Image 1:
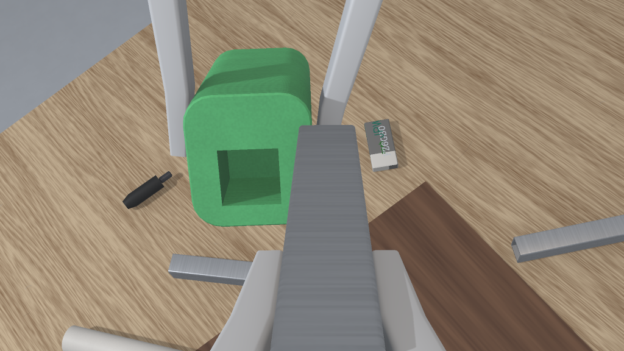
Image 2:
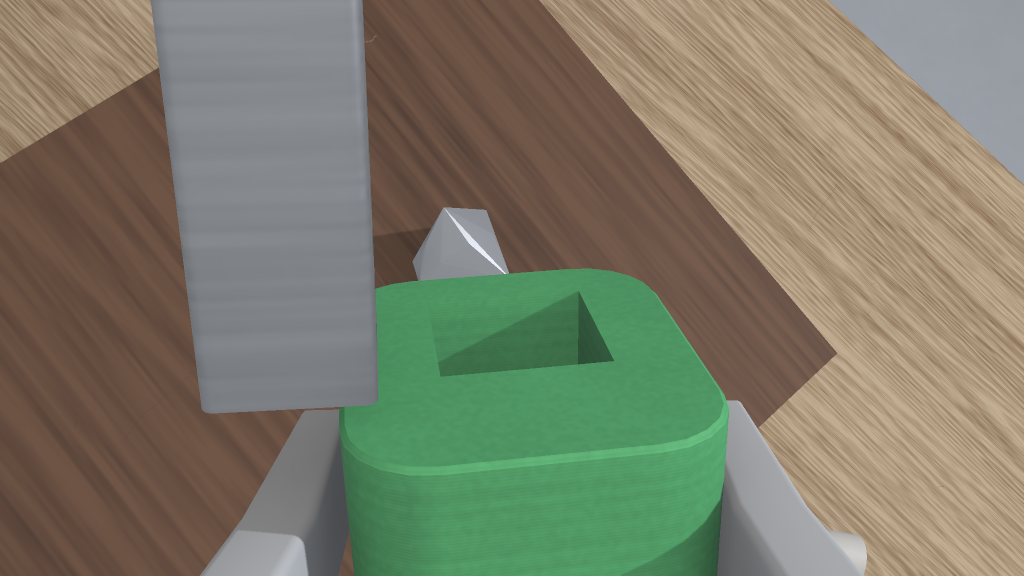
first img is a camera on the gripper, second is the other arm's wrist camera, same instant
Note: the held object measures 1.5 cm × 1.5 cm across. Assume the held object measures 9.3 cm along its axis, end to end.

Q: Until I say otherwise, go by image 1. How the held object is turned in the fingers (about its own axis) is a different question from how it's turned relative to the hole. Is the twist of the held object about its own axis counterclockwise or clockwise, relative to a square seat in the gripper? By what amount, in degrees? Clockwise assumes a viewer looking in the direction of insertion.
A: 0°
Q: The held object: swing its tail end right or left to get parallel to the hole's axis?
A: right
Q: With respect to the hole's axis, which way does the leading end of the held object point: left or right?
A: right
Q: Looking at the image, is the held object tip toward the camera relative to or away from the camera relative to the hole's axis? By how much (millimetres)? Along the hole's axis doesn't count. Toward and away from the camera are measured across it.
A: toward, 9.8 mm
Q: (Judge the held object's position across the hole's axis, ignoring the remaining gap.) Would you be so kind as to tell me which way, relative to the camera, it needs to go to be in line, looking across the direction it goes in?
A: Away from the camera
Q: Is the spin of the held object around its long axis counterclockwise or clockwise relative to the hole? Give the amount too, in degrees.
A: clockwise, 1°
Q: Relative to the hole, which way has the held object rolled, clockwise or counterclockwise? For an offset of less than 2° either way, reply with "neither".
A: neither
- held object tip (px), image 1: (327, 151)
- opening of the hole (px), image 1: (249, 177)
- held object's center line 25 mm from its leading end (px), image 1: (327, 188)
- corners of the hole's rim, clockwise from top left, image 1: (216, 150), (278, 148), (281, 203), (222, 206)
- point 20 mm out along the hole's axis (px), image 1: (243, 209)
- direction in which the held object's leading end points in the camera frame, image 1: [0.02, -0.38, 0.93]
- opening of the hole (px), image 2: (515, 330)
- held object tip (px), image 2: (295, 367)
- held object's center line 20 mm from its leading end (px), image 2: (278, 158)
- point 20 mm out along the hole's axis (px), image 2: (511, 140)
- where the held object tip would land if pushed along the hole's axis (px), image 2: (297, 385)
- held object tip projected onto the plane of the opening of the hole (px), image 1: (326, 149)
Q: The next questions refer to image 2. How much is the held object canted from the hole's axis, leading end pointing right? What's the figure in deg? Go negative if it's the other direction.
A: -2
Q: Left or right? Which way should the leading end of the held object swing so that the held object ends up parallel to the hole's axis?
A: right
